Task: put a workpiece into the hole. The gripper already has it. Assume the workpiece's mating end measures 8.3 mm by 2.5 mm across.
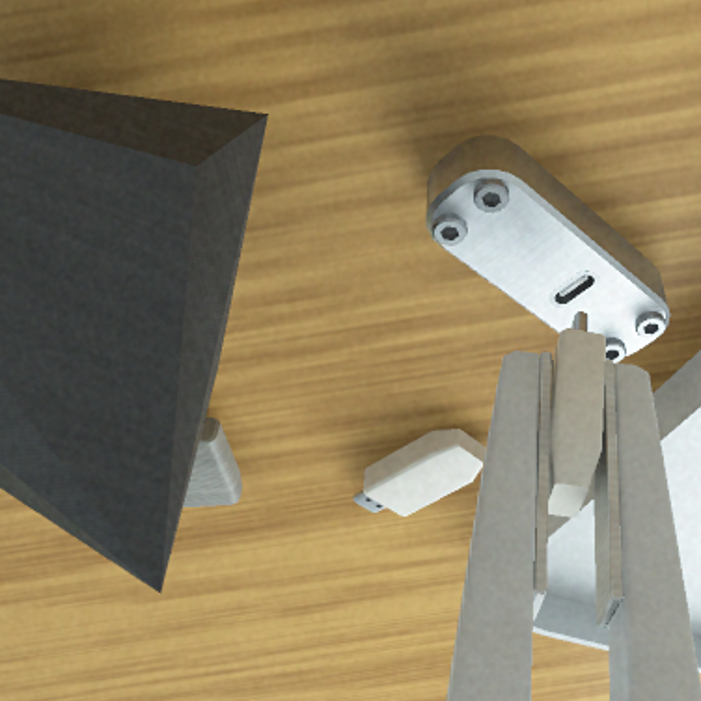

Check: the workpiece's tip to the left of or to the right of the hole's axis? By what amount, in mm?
0 mm

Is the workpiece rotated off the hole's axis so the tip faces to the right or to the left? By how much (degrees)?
9° right

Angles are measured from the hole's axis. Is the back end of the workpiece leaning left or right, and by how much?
Left, 9°

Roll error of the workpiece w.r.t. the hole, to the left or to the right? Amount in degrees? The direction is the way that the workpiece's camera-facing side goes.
38° left

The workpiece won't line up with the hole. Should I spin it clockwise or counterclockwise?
Spin it 38° clockwise.

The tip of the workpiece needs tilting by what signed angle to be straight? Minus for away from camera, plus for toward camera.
-4°

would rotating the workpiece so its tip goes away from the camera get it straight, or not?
yes
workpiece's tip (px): [578, 325]
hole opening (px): [574, 289]
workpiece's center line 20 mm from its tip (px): [571, 418]
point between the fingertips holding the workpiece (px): [572, 372]
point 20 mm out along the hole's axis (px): [584, 368]
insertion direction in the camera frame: [-0.09, -0.69, 0.72]
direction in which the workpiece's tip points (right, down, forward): [0.06, -0.75, 0.66]
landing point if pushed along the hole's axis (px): [573, 289]
